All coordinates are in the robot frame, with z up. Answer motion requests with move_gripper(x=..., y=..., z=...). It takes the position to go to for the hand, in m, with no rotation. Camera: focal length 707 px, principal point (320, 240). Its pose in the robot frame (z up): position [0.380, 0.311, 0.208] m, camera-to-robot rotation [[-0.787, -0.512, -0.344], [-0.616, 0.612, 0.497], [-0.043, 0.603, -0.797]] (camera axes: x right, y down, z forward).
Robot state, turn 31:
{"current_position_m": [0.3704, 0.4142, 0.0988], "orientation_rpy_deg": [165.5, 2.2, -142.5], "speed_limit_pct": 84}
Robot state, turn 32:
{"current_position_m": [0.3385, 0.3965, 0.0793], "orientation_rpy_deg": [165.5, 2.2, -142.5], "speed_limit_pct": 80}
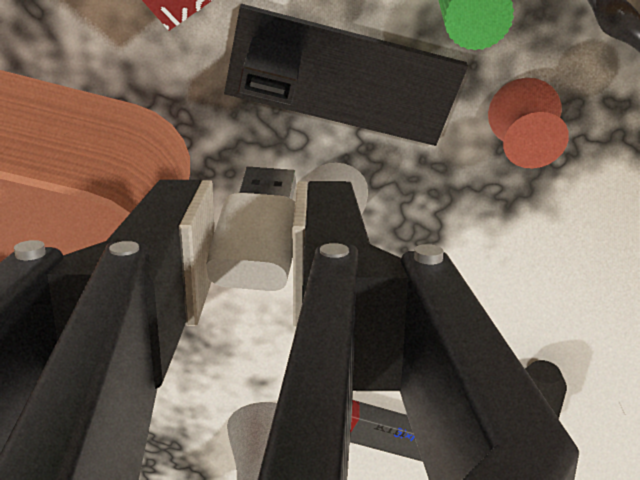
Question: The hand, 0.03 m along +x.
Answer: move_gripper(x=0.3685, y=0.3965, z=0.0793)
